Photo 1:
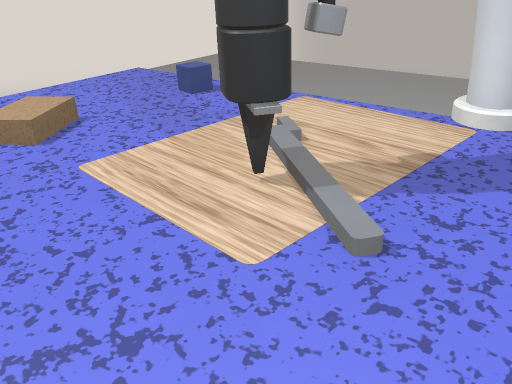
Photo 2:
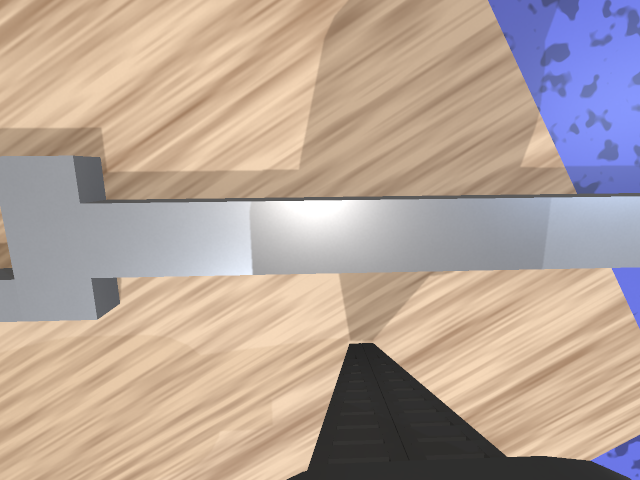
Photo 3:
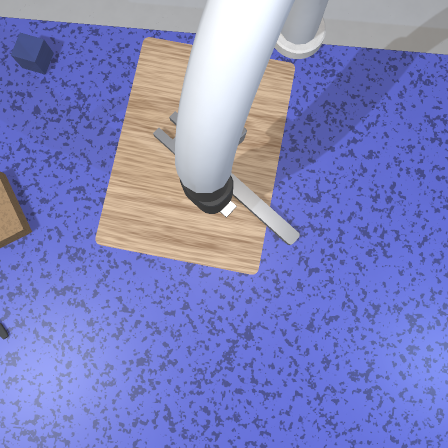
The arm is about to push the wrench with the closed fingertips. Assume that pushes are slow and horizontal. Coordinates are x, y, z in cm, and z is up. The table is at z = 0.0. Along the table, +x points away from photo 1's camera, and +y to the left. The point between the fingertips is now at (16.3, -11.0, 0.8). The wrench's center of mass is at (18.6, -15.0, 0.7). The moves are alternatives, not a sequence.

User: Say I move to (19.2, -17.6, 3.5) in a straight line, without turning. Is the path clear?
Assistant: Yes.

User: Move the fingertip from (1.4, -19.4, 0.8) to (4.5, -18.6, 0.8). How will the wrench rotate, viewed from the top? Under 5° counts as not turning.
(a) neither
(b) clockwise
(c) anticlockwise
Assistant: a

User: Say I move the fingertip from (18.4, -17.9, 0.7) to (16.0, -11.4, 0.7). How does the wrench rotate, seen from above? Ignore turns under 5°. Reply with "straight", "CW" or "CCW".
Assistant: CW

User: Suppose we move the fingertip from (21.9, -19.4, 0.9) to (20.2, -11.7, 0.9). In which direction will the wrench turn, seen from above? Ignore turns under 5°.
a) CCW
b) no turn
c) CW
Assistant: a

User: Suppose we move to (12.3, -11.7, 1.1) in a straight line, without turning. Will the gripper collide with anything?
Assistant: No

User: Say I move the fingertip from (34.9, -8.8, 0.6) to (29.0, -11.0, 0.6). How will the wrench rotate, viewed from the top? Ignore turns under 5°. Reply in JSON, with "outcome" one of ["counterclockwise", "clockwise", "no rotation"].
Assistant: {"outcome": "no rotation"}

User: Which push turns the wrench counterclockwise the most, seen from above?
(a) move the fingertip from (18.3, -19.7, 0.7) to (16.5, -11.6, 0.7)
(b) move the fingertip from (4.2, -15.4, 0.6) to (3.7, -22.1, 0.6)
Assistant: (b)

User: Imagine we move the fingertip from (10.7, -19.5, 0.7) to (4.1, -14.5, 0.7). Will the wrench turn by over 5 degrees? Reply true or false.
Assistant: true

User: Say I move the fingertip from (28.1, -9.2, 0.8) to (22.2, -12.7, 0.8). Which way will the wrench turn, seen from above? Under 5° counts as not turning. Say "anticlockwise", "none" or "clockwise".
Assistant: none

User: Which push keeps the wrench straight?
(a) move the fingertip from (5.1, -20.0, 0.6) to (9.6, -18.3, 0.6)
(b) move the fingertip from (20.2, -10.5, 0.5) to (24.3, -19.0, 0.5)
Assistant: (a)

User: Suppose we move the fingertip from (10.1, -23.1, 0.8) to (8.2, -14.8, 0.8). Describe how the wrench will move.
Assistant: It slides, and turns clockwise by about 15° (seen from above).

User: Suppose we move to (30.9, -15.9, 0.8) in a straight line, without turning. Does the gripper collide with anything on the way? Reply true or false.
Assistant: true

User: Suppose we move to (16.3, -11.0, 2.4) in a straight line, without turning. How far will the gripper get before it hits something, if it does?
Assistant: All the way
